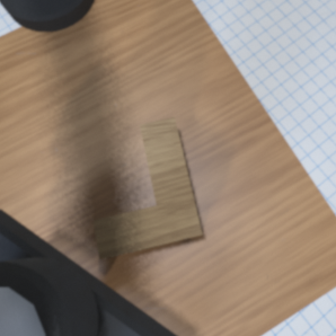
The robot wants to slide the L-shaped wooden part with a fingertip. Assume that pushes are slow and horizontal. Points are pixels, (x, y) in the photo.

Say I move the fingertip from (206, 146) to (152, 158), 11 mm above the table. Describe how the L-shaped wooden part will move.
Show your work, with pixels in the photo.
In the photo, it goes mostly left.
The center of mass is at (158, 197).
The push's line passes above the center of mass.
Pushing left, above the center of mass, turns it counterclockwise.
Answer: It slides, and turns counterclockwise by about 30° (seen from above).
